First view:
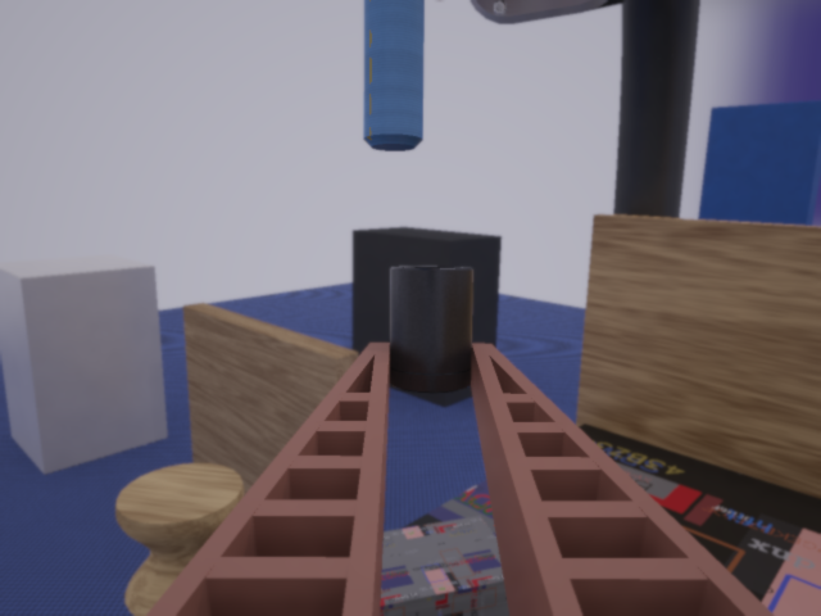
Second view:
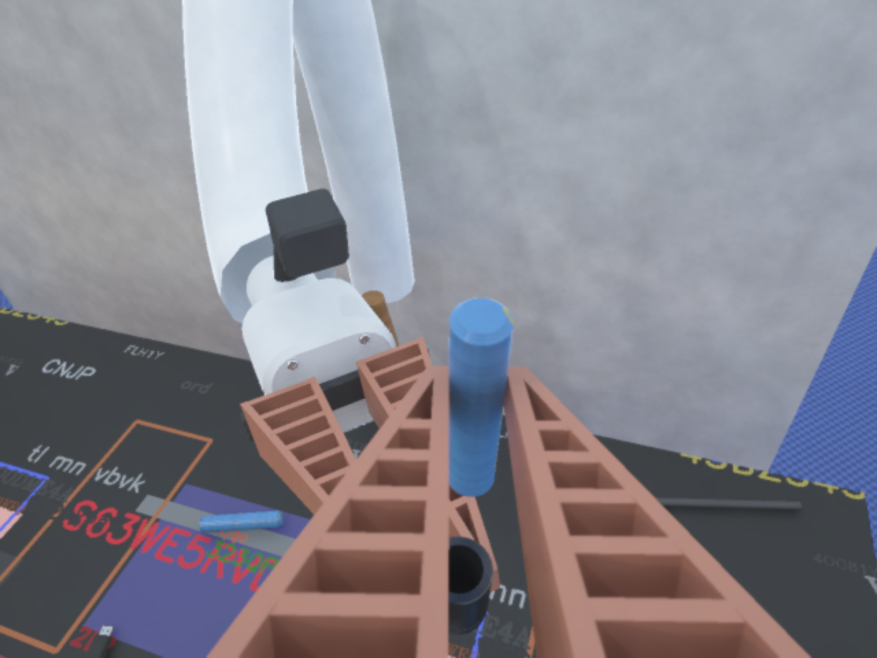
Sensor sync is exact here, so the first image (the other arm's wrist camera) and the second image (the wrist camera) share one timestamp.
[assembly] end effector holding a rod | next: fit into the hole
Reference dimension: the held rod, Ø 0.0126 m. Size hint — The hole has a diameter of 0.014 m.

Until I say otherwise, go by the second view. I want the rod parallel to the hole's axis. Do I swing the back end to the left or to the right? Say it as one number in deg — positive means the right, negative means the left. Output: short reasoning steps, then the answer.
Tip at [470, 478]
50 mm back along its center line: [478, 361]
If it were straight, that would be at [478, 361]
The difference has a component of 0.0 px to the left
At about 4.77 px/mm, that's 0.0 / 4.77 = 0.0 mm
Its back end leans asin(0.0 / 50) = 0° that way
=> 0
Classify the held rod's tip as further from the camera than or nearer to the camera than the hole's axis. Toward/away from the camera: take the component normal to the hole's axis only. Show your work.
The second view: tip at [470, 478], hole at [458, 568]
The first view: tip at [393, 147], hole at [431, 267]
Let g be the gap along the axis, d the offset away from the second view's camera, and s the offset to the right in the second view
s ≈ 1.6 mm
In the second view it looks 22.9 mm out along the axis: 0.36 g + 0.93 d - 0.01 s = 22.9
In the first view it looks 25.0 mm out along the axis: 1.0 g - 0.02 d + 0.01 s = 25.0
Solving: g = 25.3 mm, d = 14.9 mm
=> Further
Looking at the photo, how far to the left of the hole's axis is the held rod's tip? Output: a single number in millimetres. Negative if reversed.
-1.6
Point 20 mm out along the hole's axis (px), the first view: [432, 180]
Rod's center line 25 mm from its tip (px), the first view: [394, 24]
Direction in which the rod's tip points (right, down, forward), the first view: [-0.01, 1.00, 0.09]
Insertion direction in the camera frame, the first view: [-0.01, 1.00, 0.09]
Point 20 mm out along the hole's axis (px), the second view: [460, 539]
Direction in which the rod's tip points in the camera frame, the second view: [0.00, 0.67, 0.75]
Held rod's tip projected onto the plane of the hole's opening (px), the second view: [467, 519]
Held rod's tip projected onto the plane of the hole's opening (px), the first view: [392, 268]
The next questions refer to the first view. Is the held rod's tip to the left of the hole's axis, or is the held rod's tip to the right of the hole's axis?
Left
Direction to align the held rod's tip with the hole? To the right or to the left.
Right
